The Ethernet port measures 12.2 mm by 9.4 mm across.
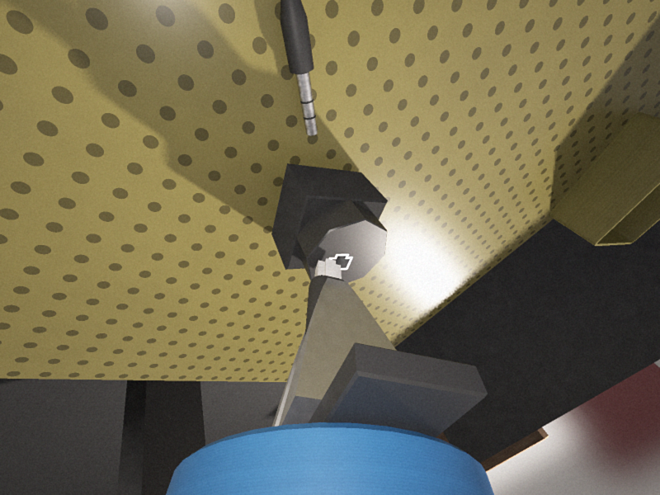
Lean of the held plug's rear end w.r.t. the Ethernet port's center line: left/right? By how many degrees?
Left, 16 deg
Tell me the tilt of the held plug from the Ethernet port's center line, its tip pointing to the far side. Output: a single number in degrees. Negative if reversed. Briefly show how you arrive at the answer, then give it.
Tip at [327, 267]
10 mm back along its center line: [327, 280]
If it were straight, that would be at [335, 281]
The difference has a component of 3.6 px to the near side
At about 1.21 px/mm, that's 3.6 / 1.21 = 3.0 mm
Its rear end leans asin(3.0 / 10) = 17° that way, so its tip points to the far side
Answer: +17
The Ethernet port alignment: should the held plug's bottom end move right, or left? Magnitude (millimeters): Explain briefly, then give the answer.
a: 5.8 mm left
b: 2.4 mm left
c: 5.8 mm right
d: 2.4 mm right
Tip at [327, 267], Ethernet port at [338, 263]
Gap along the axis ≈ 2.5 mm
Pushed straight in, it lands at [325, 264]
Its miss has a component of 11.1 px left
Scale that way ≈ 1.91 px/mm
Offset = 11.1 / 1.91 = 5.8 mm
Answer: c
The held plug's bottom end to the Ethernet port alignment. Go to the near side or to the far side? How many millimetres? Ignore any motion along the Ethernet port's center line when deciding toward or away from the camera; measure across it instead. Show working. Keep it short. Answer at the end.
Tip at [327, 267], Ethernet port at [338, 263]
Gap along the axis ≈ 2.5 mm
Pushed straight in, it lands at [325, 264]
Its miss has a component of 5.9 px to the near side
Scale that way ≈ 1.2 px/mm
Offset = 5.9 / 1.2 = 4.9 mm
Answer: Far side, 4.9 mm
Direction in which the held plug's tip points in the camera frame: [-0.01, -0.55, 0.83]
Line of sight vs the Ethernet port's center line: 52 deg
